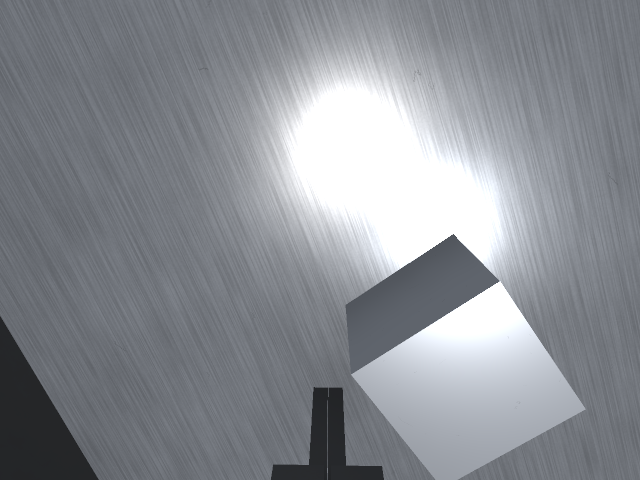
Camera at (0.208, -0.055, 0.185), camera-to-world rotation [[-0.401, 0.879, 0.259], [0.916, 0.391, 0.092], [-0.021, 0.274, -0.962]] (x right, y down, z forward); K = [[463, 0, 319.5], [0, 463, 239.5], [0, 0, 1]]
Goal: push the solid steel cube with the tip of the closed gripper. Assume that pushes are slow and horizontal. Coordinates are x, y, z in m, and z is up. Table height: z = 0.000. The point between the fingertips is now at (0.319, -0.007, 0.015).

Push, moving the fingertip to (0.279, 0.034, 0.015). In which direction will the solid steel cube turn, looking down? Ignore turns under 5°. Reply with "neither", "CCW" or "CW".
CCW

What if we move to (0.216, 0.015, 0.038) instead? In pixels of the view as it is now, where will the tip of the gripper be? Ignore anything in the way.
(517, 222)

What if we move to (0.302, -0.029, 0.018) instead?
(293, 355)
